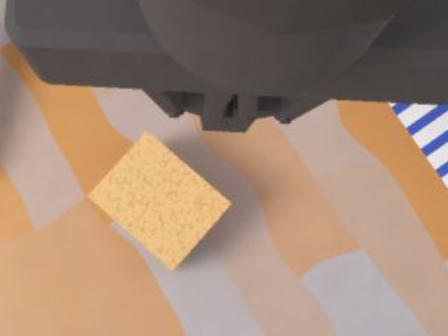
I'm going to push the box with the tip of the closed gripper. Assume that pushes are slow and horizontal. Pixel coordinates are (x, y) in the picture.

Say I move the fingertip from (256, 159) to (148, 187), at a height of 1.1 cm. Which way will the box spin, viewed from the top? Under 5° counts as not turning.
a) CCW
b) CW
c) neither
a
